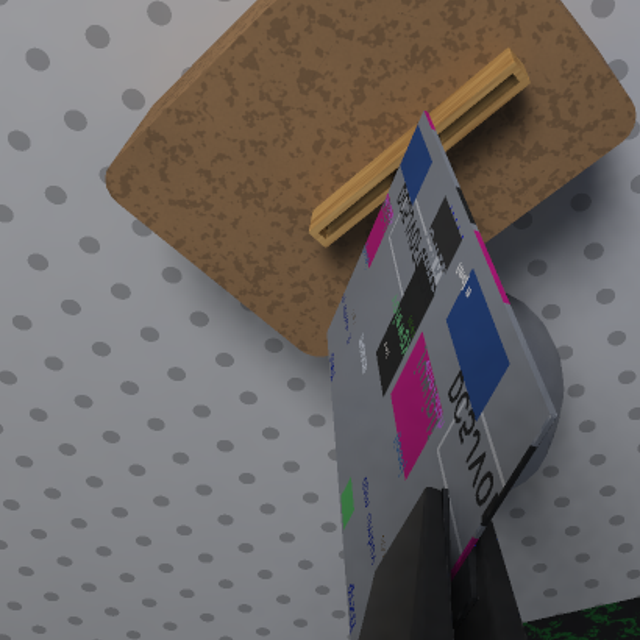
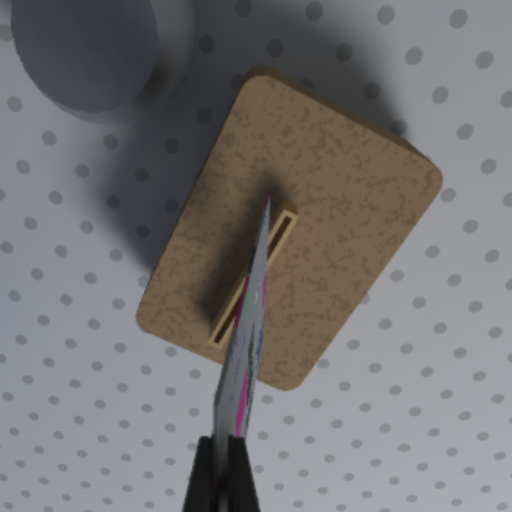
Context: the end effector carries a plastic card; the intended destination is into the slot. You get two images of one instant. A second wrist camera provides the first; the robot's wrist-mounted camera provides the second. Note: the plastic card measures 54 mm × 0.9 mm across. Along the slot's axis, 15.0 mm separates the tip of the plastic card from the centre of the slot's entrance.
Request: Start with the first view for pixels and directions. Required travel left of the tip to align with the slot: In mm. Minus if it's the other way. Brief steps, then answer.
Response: Tip at (373, 229), slot at (413, 161)
Gap along the axis ≈ 15.0 mm
Pushed straight in, it lands at (375, 195)
Its miss has a component of 37.3 px left
Scale that way ≈ 4.61 px/mm
Offset = 37.3 / 4.61 = 8.1 mm
Answer: -8.1
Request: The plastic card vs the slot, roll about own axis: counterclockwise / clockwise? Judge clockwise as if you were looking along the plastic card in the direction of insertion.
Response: counterclockwise
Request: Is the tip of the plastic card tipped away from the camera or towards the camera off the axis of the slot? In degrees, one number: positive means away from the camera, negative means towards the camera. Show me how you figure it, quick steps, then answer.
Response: If it were straight, the plastic card would be seen about 30° from end-on
It's seen about 29° from end-on
Its tail end leans 30 - 29 = 1° towards the camera, so its tip points away from the camera
Answer: 1
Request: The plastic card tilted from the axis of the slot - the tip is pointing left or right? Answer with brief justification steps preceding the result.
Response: Tip at (373, 229)
50 mm back along its center line: (404, 386)
If it were straight, that would be at (363, 393)
The difference has a component of 40.6 px right
At about 6.59 px/mm, that's 40.6 / 6.59 = 6.2 mm
Its tail end leans asin(6.2 / 50) = 7° that way, so its tip points left
Answer: left
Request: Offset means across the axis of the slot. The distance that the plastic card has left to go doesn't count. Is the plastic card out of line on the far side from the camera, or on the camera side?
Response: On the far side from the camera, 8.5 mm.
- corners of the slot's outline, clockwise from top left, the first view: (318, 232), (512, 73), (519, 81), (325, 239)
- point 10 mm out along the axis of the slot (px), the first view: (414, 182)
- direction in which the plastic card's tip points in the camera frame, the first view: [-0.14, -0.53, 0.84]
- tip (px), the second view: (264, 276)
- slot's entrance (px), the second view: (249, 284)
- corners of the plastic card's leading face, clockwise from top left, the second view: (266, 198), (270, 199), (262, 341), (259, 341)
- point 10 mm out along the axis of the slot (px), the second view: (249, 298)
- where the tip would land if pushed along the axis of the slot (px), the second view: (264, 256)
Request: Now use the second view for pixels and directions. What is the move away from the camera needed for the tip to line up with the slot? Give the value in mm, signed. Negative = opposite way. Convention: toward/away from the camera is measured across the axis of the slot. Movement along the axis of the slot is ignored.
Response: 10.7
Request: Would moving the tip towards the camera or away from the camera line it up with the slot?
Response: away
